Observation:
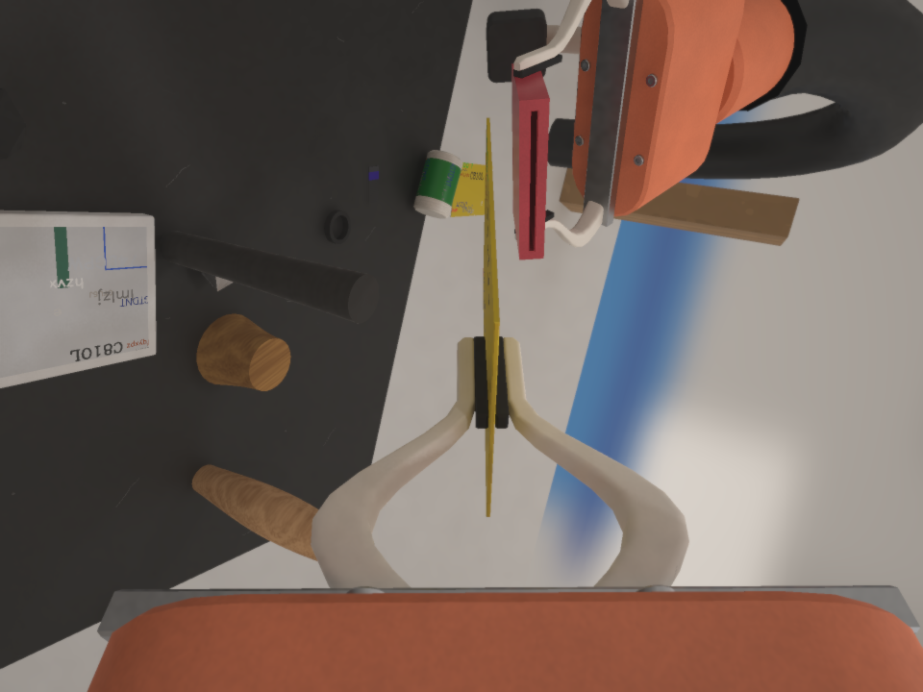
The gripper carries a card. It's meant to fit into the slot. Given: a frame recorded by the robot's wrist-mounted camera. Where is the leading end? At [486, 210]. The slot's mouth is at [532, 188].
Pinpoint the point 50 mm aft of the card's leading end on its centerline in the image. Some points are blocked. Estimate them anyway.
[488, 314]
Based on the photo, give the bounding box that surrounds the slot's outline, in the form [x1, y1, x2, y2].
[529, 112, 537, 250]
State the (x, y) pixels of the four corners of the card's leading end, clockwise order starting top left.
[486, 123], [489, 123], [485, 280], [483, 280]
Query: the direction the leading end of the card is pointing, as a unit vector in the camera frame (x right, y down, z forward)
[0.02, -0.67, 0.74]
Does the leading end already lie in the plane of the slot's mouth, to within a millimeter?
No
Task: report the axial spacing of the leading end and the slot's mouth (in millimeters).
38.0 mm
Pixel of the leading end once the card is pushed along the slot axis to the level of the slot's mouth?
[482, 154]
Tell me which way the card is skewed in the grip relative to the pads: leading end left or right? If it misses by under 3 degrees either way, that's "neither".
neither
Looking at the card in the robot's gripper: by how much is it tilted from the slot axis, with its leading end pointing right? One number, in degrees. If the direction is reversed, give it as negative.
1
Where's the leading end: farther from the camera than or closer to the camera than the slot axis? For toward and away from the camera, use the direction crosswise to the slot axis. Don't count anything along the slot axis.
Closer
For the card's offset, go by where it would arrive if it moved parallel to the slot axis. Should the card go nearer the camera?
No
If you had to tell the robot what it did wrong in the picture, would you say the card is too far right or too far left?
I'd say it's too far left.
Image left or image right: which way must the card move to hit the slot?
Image right
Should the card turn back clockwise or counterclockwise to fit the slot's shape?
counterclockwise
